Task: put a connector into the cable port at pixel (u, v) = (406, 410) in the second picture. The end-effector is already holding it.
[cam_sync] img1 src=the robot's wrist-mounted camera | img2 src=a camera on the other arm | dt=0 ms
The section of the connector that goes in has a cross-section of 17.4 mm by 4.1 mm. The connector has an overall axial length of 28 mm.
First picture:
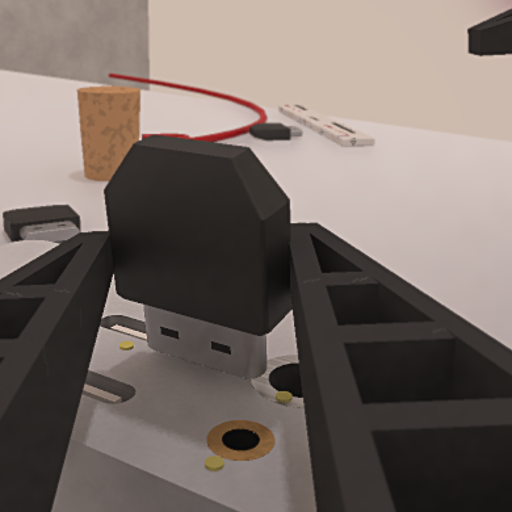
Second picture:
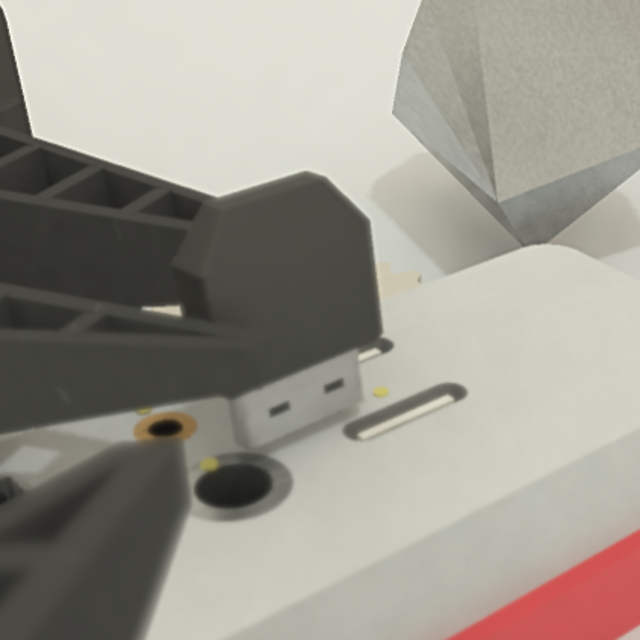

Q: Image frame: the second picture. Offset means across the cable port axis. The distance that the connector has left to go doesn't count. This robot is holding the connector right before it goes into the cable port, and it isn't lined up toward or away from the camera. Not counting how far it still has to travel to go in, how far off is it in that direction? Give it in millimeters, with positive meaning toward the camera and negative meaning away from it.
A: +3 mm

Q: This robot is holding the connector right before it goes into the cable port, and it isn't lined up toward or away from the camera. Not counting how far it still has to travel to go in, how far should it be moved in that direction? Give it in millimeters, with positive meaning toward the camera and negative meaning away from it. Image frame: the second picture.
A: -3 mm

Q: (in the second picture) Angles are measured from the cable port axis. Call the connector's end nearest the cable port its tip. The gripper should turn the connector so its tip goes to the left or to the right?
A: So the tip goes to the left.

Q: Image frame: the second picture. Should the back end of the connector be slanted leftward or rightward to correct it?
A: It should be slanted rightward.

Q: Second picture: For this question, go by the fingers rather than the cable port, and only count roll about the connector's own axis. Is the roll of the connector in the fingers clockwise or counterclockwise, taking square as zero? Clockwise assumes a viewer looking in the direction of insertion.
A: clockwise

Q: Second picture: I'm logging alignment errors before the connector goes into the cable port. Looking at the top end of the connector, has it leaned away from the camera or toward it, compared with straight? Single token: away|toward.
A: away

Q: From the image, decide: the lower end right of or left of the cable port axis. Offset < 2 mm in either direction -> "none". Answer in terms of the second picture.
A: left

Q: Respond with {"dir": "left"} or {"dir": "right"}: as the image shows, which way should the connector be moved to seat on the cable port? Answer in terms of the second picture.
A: {"dir": "right"}

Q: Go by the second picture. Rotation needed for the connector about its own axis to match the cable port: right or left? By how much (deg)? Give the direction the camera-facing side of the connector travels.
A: 1 deg left
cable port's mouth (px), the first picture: (150, 332)
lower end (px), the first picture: (205, 356)
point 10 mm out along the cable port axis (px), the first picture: (149, 266)
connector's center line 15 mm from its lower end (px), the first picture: (198, 251)
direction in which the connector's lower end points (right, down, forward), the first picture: [0.04, 0.93, 0.37]
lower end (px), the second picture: (301, 419)
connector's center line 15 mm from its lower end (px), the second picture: (283, 302)
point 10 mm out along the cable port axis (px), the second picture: (405, 339)
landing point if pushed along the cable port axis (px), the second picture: (302, 431)
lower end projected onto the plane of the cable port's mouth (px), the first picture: (205, 368)

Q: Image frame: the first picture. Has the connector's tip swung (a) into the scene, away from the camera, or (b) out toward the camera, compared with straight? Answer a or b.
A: a
